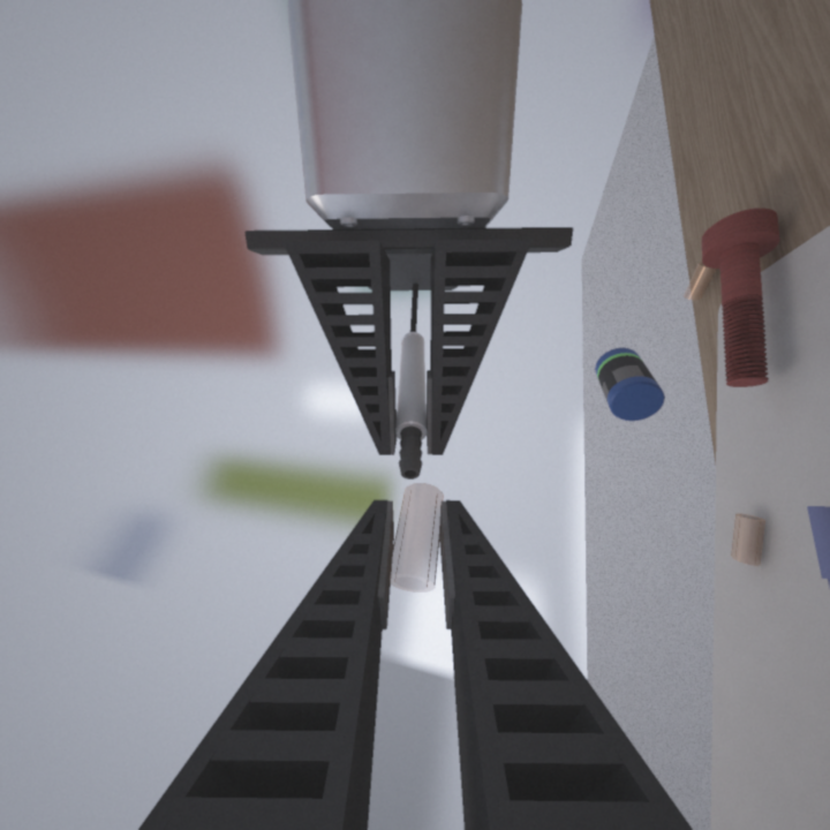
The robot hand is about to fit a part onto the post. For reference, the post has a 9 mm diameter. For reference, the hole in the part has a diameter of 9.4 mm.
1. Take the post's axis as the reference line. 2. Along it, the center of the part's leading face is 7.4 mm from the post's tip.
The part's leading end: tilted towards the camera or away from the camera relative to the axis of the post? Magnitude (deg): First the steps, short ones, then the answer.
If it were straight, the part would be seen about 57° from end-on
It's seen about 58° from end-on
Its back end leans 58 - 57 = 1° away from the camera, so its leading end points towards the camera
=> Towards, 1°

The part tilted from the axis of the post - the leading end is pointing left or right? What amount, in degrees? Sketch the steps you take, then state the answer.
Leading end at x=424, y=493
20 mm back along its center line: x=415, y=550
If it were straight, that would be at x=424, y=550
The difference has a component of 9.1 px left
At about 3.28 px/mm, that's 9.1 / 3.28 = 2.8 mm
Its back end leans asin(2.8 / 20) = 8° that way, so its leading end points right
=> Right, 8°
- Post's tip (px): x=410, y=473
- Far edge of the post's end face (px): x=410, y=479
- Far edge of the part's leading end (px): x=423, y=504
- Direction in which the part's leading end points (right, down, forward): [0.14, -0.69, 0.71]
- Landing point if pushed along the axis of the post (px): x=423, y=476
